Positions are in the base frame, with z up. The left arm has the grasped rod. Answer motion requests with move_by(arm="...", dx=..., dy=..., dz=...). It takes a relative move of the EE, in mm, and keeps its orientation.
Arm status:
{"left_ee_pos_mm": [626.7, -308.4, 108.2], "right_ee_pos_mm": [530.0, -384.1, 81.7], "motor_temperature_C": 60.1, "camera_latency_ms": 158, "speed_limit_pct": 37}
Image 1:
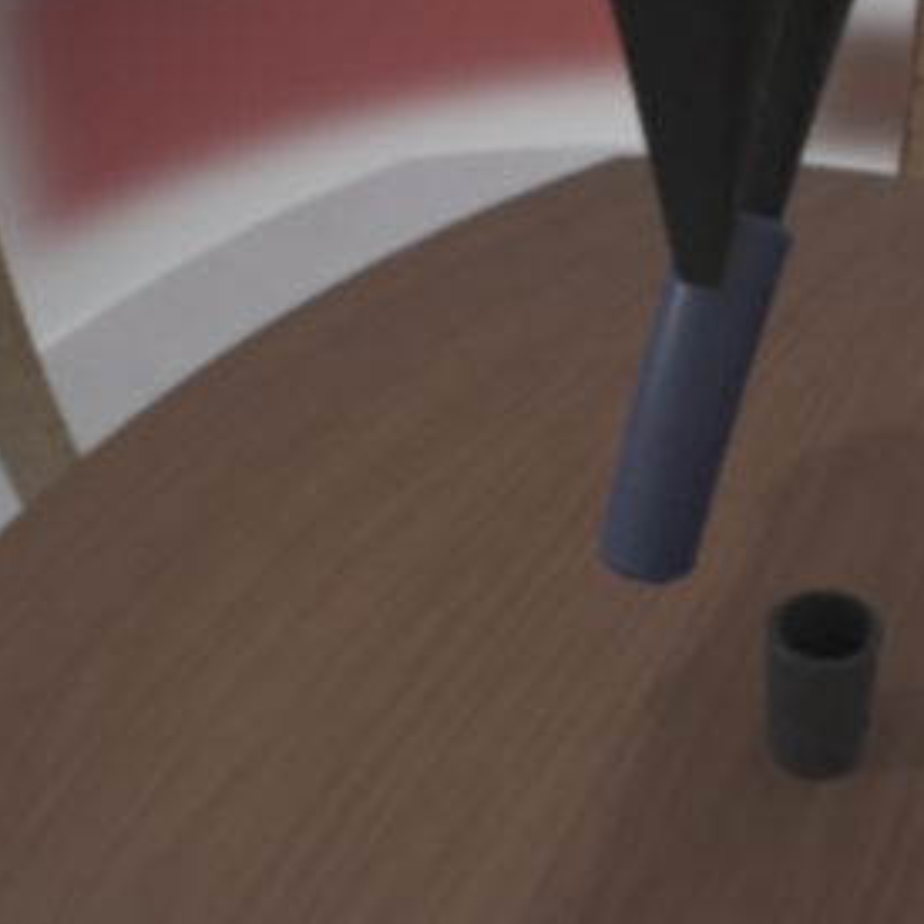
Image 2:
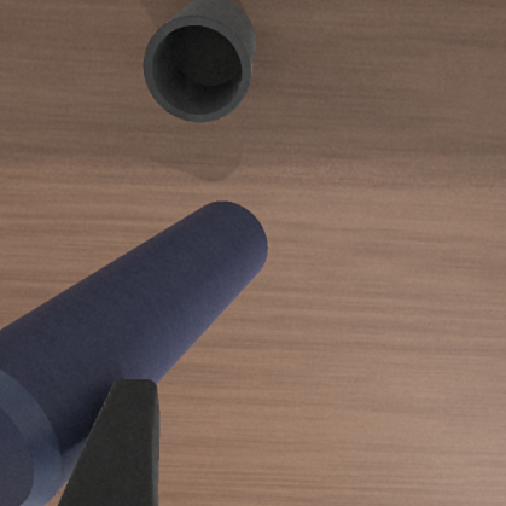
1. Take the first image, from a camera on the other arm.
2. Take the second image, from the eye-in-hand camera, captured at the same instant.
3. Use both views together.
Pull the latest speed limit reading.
37%
